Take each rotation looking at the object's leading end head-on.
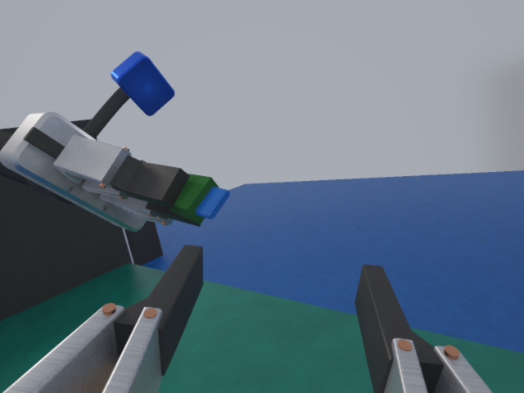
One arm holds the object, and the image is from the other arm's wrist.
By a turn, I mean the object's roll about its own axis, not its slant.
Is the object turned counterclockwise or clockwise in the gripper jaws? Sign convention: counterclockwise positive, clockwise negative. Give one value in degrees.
-9
